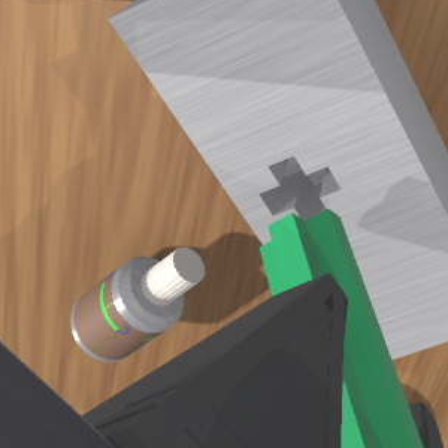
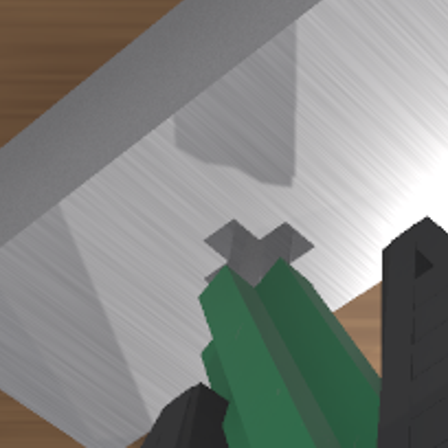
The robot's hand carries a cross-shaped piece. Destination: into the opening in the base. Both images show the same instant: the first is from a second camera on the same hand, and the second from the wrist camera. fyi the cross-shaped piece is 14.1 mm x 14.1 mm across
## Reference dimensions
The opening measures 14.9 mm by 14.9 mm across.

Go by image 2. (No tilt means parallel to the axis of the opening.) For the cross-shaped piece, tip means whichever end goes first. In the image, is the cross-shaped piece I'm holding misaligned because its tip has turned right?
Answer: No
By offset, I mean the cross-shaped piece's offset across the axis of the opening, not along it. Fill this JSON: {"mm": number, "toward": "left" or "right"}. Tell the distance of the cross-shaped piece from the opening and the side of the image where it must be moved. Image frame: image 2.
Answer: {"mm": 0.6, "toward": "left"}
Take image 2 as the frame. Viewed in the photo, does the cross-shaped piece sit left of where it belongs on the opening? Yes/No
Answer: No
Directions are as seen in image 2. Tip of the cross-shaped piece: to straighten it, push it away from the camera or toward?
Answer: Toward
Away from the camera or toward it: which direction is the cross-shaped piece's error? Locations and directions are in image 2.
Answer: Toward the camera.
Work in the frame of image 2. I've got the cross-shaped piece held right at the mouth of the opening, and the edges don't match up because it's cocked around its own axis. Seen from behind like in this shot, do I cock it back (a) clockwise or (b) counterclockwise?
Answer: a
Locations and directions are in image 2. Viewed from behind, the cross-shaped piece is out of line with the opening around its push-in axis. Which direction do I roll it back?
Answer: Clockwise
